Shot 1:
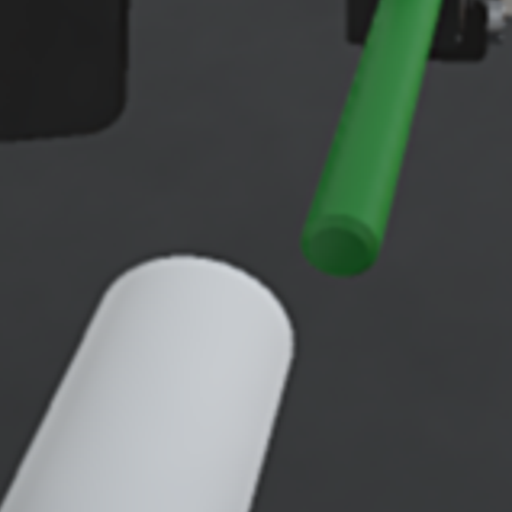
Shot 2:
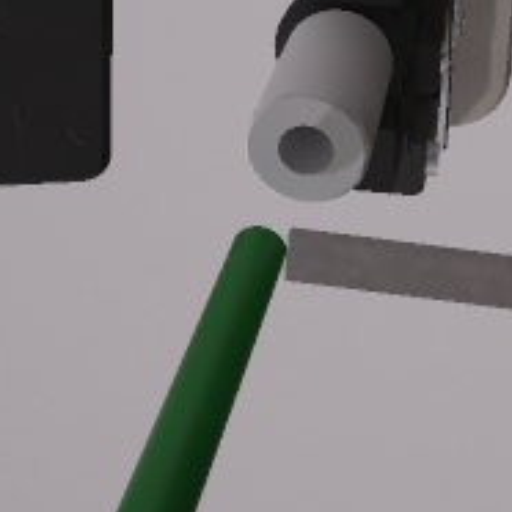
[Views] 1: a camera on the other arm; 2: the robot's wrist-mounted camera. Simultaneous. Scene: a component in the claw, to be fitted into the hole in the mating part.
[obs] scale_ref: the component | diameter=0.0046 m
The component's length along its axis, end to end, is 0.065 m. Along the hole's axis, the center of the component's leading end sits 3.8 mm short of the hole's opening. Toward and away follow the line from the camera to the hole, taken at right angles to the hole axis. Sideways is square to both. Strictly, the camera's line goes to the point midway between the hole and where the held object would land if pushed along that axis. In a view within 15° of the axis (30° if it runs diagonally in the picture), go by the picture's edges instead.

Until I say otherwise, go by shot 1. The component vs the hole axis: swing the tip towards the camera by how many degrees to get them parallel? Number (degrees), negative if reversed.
1

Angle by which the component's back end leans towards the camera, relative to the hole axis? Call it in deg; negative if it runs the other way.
1

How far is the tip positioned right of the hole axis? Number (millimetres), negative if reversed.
6.2

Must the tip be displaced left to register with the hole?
Yes

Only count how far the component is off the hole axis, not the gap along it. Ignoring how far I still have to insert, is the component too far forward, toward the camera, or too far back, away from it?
It's too far forward.

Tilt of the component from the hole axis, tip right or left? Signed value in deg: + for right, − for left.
-1
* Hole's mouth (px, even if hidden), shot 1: (196, 331)
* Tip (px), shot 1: (338, 252)
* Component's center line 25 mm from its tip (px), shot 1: (402, 30)
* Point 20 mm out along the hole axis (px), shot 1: (274, 127)
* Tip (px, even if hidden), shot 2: (261, 244)
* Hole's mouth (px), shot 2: (306, 150)
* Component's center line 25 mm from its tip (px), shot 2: (168, 481)
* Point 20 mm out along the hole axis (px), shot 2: (252, 298)
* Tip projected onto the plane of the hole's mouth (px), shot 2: (270, 219)
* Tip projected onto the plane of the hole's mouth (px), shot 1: (326, 297)

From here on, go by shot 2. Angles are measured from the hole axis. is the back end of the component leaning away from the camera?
yes

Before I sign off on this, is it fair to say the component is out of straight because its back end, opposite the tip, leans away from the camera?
Yes
